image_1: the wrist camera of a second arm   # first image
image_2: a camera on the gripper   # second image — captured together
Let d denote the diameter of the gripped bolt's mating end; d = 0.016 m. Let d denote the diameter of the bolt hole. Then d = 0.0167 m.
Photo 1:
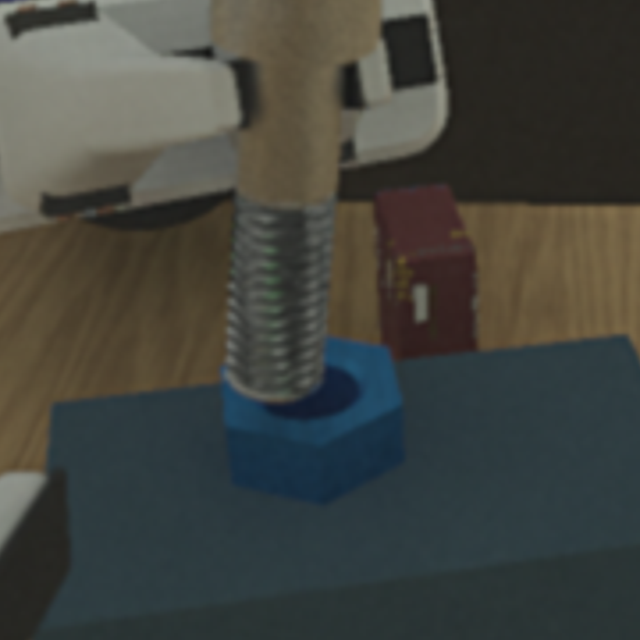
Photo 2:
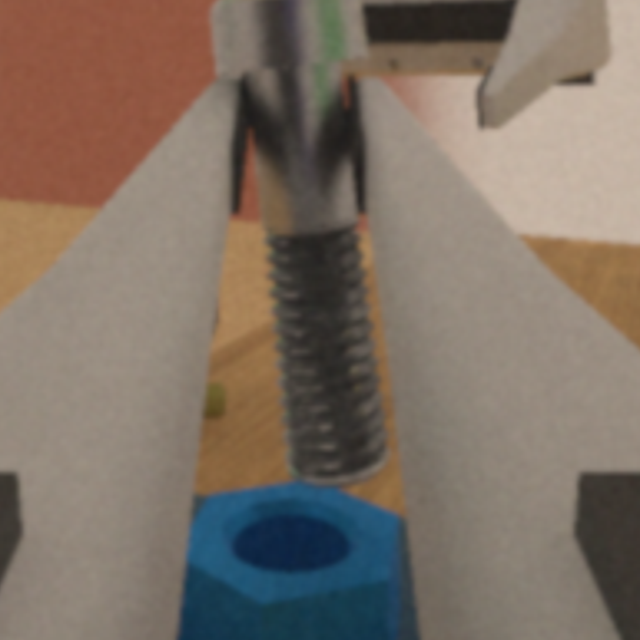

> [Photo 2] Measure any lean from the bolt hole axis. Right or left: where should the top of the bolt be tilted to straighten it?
right
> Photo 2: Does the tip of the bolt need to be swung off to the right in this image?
No.
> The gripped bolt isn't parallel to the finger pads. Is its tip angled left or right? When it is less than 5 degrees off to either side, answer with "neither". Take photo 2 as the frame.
Right
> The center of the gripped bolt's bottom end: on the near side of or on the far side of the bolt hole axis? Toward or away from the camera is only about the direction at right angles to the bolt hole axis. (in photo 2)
Far side
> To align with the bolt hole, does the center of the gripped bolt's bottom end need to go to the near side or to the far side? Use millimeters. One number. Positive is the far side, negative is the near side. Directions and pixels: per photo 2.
-5
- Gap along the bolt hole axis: 7 mm
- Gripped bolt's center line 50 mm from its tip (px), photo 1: [290, 91]
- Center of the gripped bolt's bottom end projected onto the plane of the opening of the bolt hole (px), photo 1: [277, 410]
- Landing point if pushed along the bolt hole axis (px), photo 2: [339, 515]
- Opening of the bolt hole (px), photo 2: [291, 532]
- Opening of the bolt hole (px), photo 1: [309, 385]
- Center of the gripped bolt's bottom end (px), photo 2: [338, 464]
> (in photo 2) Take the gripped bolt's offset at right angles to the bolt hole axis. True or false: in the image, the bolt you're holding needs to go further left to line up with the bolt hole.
True
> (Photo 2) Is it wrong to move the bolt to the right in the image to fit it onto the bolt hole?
Yes
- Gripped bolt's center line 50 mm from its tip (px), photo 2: [299, 122]
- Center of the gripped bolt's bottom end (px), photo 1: [274, 376]
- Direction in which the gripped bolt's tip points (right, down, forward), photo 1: [-0.10, 0.90, 0.42]
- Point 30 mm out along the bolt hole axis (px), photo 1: [297, 230]
